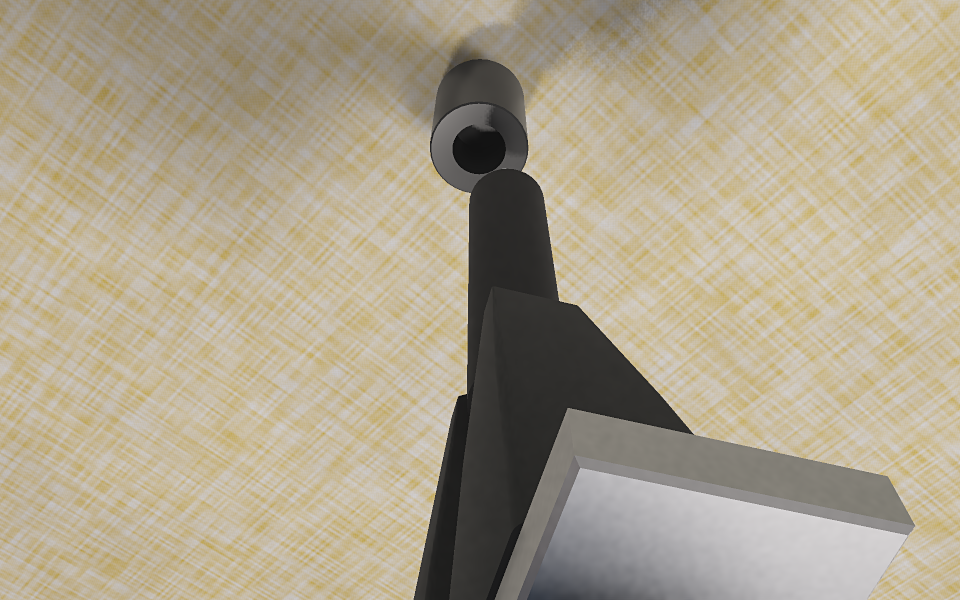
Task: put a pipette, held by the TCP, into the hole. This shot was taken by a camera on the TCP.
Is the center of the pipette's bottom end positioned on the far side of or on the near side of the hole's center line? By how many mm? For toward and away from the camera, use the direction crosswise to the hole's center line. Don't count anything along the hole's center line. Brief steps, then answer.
Tip at (504, 171), hole at (479, 149)
Gap along the axis ≈ 9.4 mm
Pushed straight in, it lands at (504, 155)
Its miss has a component of 6.4 px to the far side
Scale that way ≈ 3.92 px/mm
Offset = 6.4 / 3.92 = 1.6 mm
Answer: 1.6 mm to the far side

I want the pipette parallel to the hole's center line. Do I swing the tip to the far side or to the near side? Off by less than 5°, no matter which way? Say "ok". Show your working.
If it were straight, the pipette would be seen about 24° from end-on
It's seen about 23° from end-on
Its tail end leans 24 - 23 = 1° to the near side, so its tip points to the far side
Answer: ok

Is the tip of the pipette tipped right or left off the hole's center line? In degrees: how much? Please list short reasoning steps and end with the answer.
Tip at (504, 171)
50 mm back along its center line: (511, 275)
If it were straight, that would be at (508, 280)
The difference has a component of 3.2 px right
At about 5.37 px/mm, that's 3.2 / 5.37 = 0.6 mm
Its tail end leans asin(0.6 / 50) = 1° that way, so its tip points left
Answer: 1° left

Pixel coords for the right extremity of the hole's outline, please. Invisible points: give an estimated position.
(505, 149)

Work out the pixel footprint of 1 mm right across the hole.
4.2

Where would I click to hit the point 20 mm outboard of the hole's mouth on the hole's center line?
(478, 184)
